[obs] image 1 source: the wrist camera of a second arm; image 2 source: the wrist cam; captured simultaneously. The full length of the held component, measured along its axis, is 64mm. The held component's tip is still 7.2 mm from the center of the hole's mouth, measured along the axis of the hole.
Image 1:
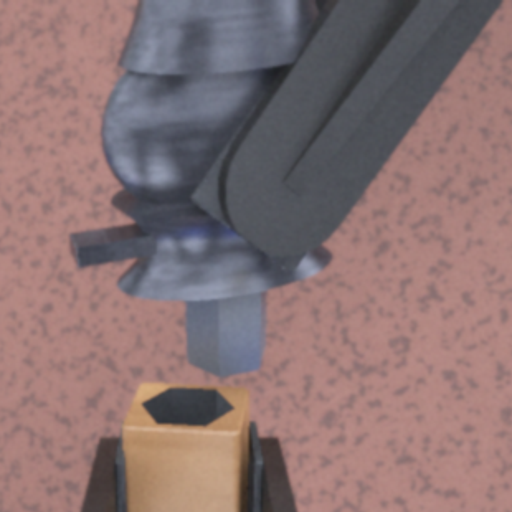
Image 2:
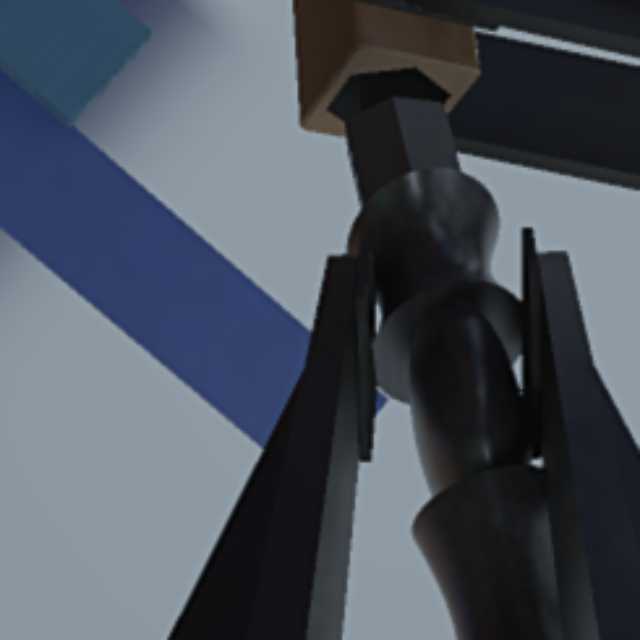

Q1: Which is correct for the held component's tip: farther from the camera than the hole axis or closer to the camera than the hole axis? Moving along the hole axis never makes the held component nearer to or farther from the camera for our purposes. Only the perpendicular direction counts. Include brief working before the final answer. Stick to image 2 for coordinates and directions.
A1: Image 2: tip at [394, 125], hole at [388, 102]
Image 1: tip at [226, 356], hole at [187, 406]
Let g be the gap along the axis, d the offset away from image 2's camera, and s the offset to the right in image 2
s ≈ 0.3 mm
In image 2 it looks 2.5 mm out along the axis: 0.83 g + 0.56 d = 2.5
In image 1 it looks 6.0 mm across the axis (right is positive): -0.95 d + 0.31 s = 6.0
Solving: g = 7.2 mm, d = -6.2 mm
=> closer
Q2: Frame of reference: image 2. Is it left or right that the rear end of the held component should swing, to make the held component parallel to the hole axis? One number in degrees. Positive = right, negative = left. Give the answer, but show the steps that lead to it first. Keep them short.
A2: Tip at [394, 125]
50 mm back along its center line: [506, 577]
If it were straight, that would be at [436, 581]
The difference has a component of 70.5 px right
At about 10.84 px/mm, that's 70.5 / 10.84 = 6.5 mm
Its rear end leans asin(6.5 / 50) = 7° that way, so its tip points left
=> -7
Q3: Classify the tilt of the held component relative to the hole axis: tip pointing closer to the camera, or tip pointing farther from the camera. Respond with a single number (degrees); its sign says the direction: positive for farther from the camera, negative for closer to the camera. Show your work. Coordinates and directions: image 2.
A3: If it were straight, the held component would be seen about 57° from end-on
It's seen about 60° from end-on
Its rear end leans 60 - 57 = 3° farther from the camera, so its tip points closer to the camera
=> -3
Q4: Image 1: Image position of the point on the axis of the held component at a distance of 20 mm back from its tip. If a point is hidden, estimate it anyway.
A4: [226, 231]
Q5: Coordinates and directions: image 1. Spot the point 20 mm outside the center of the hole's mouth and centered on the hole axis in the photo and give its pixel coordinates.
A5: [184, 278]
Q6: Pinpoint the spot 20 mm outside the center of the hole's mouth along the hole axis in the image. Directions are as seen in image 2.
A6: [403, 257]
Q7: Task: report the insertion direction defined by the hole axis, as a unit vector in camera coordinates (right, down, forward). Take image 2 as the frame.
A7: [-0.10, -0.87, 0.49]
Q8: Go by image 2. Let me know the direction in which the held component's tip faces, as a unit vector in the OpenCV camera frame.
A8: [-0.23, -0.87, 0.43]
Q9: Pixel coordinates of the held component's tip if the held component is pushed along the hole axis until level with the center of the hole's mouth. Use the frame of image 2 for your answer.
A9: [389, 70]
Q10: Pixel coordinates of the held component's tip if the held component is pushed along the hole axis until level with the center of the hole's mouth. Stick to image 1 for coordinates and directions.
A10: [227, 400]
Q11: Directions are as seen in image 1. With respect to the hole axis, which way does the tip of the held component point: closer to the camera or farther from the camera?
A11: farther
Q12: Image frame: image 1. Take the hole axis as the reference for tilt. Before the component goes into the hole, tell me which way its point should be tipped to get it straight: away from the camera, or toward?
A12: Toward
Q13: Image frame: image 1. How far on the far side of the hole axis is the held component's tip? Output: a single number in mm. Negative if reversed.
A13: 1.7
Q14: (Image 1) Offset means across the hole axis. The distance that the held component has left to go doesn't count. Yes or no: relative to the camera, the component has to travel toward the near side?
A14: Yes
